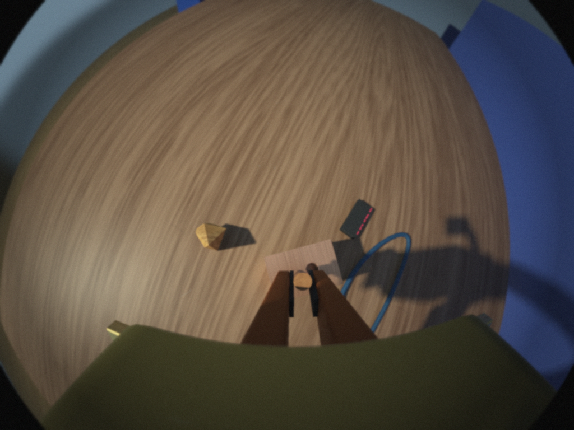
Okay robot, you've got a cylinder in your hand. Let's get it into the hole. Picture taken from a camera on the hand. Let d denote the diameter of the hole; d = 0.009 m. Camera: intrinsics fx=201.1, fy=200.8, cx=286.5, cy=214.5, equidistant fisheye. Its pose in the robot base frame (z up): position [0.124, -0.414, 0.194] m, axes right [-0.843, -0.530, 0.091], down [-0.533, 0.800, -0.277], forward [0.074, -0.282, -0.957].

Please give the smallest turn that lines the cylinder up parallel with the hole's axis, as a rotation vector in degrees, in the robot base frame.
[1, -1, 0]
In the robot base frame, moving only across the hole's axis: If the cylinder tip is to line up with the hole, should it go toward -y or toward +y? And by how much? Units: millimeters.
8.8 mm -y
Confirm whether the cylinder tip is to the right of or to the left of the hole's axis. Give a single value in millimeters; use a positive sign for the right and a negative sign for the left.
-9.6
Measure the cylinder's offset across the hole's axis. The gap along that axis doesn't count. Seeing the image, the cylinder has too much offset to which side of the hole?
The left
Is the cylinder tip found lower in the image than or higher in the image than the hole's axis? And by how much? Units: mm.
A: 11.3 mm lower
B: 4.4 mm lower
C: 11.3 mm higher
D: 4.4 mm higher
B
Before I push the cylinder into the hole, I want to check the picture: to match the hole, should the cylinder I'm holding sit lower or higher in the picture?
higher
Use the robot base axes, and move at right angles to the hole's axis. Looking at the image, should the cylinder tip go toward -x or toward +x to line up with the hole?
-x
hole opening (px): [312, 268]
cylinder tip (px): [299, 275]
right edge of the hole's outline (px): [318, 268]
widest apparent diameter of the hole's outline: 12 px
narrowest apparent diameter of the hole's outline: 12 px
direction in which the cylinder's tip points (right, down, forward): [0.04, 0.24, 0.97]
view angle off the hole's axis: 5.9 degrees
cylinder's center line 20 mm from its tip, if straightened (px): [301, 277]
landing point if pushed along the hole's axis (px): [299, 275]
